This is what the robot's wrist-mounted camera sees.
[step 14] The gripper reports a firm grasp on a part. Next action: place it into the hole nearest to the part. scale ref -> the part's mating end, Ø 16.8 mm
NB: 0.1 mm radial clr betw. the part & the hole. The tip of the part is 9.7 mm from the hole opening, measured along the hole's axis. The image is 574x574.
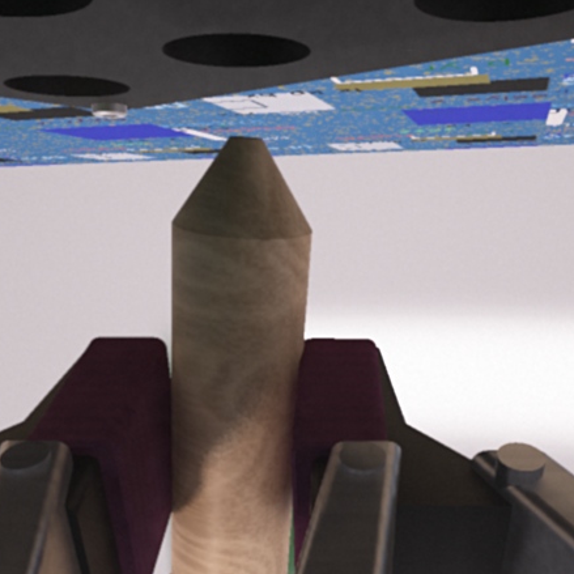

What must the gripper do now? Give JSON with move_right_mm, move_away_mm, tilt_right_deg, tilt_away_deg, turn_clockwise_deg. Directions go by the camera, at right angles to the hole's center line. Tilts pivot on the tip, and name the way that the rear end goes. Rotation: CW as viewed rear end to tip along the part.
{"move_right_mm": -0.6, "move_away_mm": 2.2, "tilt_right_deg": 5, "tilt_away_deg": -10, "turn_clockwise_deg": 0}
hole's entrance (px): (237, 52)
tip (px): (246, 137)
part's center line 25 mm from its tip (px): (238, 341)
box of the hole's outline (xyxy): [161, 33, 310, 67]
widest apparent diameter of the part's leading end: 33 px
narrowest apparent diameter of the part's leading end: 2 px
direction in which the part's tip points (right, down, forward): [0.09, -0.93, -0.36]
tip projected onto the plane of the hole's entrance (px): (242, 47)
